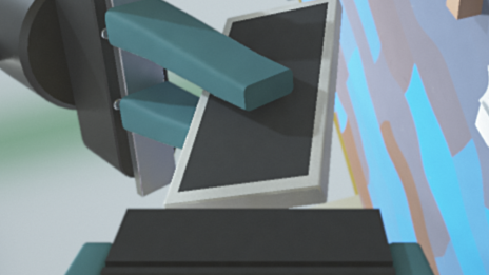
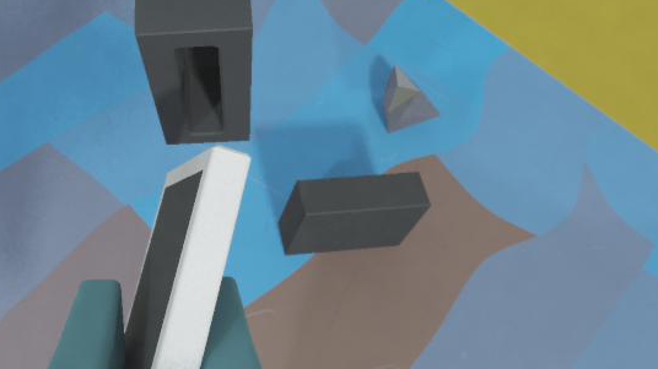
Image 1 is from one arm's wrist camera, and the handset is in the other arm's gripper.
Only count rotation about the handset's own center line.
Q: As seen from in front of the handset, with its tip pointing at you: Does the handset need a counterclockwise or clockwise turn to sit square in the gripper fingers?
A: Clockwise

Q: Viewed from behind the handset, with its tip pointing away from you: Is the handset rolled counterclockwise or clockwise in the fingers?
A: Clockwise
